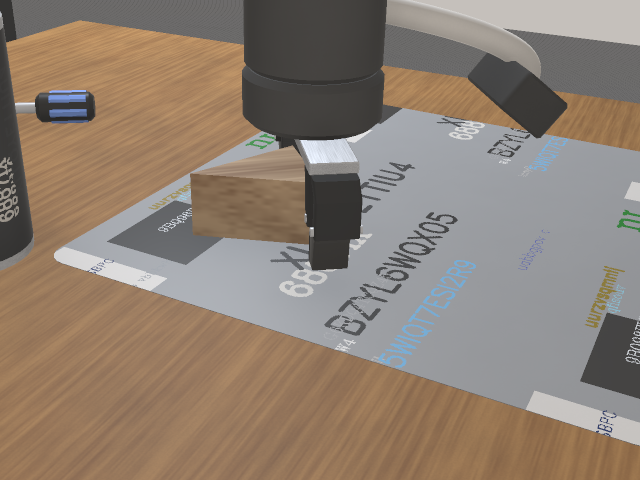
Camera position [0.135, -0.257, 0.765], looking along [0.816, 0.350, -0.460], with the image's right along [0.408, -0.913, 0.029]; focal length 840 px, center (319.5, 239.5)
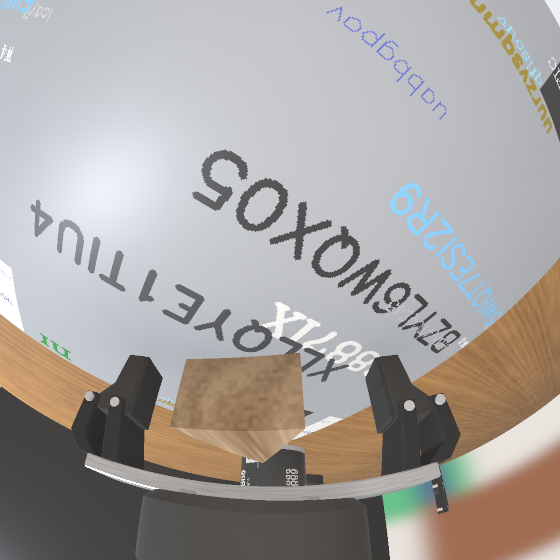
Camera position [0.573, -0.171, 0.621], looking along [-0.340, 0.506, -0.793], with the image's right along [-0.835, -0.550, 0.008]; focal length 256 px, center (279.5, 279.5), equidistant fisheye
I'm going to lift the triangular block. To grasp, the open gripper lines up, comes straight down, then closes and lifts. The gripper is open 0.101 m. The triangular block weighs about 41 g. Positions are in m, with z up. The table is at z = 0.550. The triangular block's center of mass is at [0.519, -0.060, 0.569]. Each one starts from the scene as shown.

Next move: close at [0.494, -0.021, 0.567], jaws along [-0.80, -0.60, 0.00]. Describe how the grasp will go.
It's held firmly, and lifts cleanly.

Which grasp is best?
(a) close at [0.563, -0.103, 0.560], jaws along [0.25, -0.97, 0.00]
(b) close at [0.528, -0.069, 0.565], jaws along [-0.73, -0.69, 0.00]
(b)

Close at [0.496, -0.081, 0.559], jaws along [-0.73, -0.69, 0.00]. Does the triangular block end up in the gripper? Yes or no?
No

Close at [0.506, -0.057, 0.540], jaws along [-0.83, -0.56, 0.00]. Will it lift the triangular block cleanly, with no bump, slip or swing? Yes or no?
No
